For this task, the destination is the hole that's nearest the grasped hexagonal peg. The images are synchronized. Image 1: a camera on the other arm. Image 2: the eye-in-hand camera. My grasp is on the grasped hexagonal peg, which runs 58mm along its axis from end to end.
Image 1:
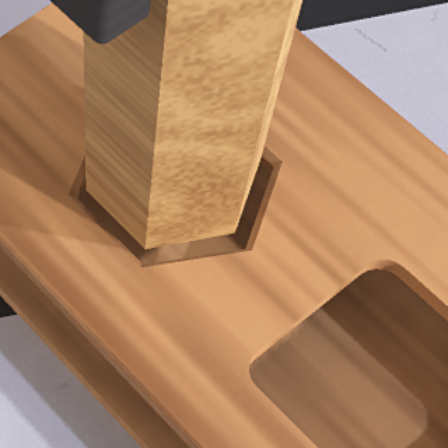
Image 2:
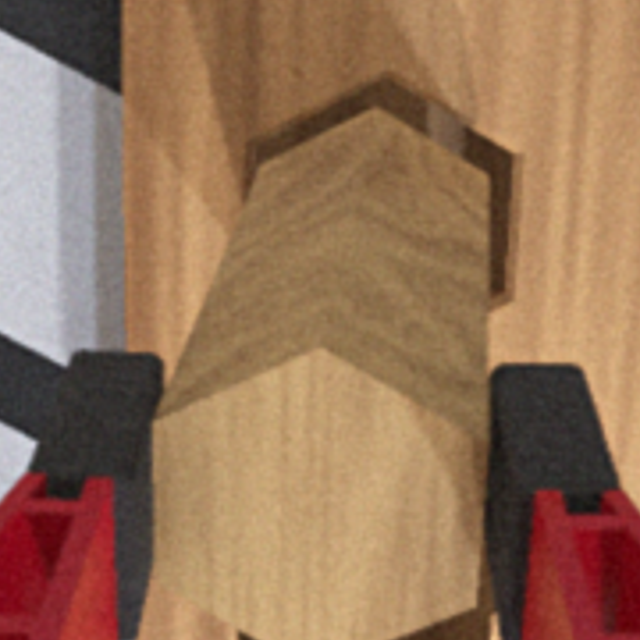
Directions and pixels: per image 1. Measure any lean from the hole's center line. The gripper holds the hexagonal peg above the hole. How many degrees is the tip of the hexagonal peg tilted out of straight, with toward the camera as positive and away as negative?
-3°
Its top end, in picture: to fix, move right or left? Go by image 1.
right
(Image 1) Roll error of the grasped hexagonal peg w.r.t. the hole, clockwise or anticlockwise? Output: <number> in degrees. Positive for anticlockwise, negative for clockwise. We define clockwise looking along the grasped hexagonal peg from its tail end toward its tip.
0
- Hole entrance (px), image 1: (175, 178)
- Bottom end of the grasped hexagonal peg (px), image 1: (173, 174)
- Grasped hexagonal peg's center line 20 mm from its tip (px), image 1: (183, 91)
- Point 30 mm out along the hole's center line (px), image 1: (202, 38)
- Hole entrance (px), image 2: (381, 223)
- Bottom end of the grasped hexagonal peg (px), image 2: (372, 230)
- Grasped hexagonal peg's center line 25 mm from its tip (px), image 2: (353, 329)
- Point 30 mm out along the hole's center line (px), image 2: (382, 339)
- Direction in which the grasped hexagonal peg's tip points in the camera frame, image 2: [0.10, -0.23, 0.97]
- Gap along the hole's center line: 2.0 mm
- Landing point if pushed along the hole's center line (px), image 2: (372, 224)
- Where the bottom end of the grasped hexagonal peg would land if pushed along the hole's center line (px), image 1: (171, 182)
